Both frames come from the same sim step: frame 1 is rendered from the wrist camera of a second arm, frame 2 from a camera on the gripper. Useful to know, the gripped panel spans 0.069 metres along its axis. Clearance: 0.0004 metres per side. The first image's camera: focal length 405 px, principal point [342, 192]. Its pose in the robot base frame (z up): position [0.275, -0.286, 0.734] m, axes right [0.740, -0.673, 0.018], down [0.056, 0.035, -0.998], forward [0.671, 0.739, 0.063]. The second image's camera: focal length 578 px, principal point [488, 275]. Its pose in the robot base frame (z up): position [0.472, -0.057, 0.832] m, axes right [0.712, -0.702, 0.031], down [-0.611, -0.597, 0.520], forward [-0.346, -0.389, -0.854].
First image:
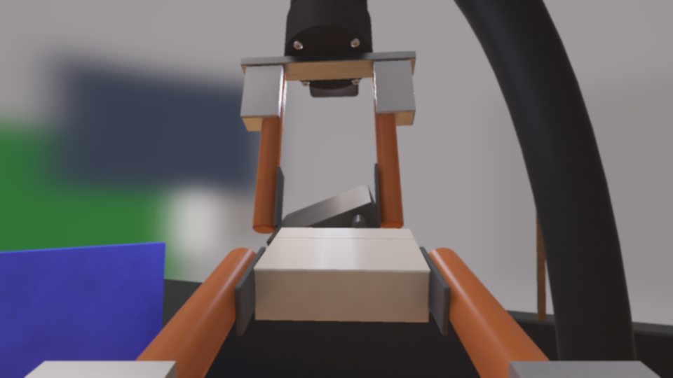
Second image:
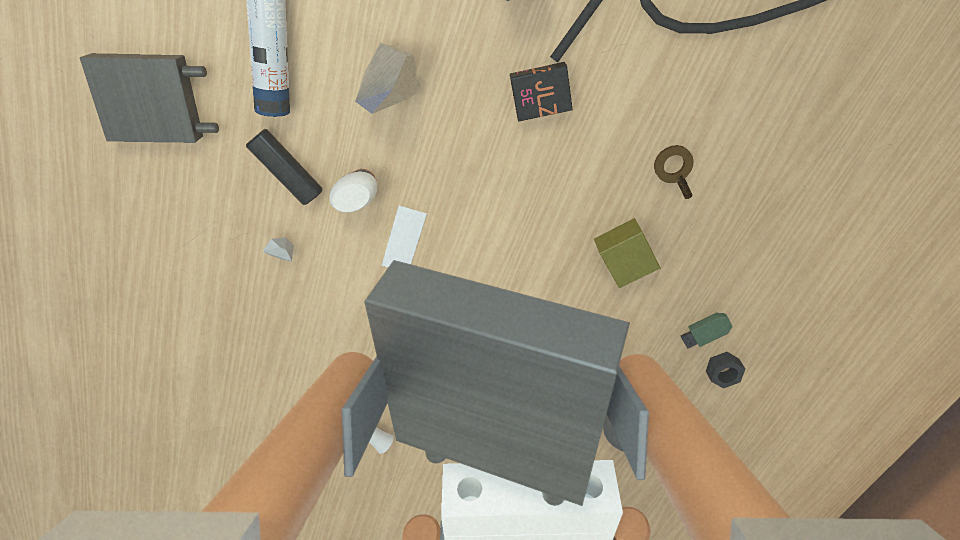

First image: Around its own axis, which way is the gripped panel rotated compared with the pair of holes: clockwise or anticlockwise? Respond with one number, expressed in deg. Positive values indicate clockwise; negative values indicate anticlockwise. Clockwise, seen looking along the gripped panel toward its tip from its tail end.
22
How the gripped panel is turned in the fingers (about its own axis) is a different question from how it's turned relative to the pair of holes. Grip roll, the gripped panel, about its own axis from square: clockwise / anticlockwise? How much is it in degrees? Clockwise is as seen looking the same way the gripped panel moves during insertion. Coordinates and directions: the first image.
clockwise, 20 degrees
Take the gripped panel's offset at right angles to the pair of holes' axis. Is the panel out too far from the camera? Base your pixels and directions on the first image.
Yes
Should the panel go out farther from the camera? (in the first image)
No
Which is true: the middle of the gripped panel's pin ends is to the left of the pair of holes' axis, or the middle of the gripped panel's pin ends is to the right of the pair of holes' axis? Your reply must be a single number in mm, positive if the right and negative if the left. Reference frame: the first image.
-10
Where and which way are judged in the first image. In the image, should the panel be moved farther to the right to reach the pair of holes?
Yes
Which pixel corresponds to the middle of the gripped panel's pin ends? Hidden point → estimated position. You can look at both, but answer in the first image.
[320, 243]
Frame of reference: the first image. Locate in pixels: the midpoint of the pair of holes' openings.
[345, 247]
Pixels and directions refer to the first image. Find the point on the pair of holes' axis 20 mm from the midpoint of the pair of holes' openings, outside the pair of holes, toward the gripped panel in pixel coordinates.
[346, 233]
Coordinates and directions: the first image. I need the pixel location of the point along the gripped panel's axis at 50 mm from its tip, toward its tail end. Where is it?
[328, 216]
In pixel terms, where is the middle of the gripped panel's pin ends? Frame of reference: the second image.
[493, 474]
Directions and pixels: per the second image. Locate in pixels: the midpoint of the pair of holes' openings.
[530, 487]
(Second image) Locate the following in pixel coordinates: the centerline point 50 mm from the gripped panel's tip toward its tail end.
[494, 367]
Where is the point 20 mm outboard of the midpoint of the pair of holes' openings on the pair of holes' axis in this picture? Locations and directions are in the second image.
[533, 453]
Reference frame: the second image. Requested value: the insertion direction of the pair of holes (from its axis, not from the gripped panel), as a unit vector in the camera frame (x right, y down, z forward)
[0.00, 0.71, 0.71]
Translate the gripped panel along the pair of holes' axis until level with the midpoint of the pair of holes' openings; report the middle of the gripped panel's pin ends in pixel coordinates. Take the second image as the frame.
[493, 485]
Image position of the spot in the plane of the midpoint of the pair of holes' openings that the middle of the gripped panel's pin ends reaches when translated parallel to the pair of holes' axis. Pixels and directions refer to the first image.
[319, 249]
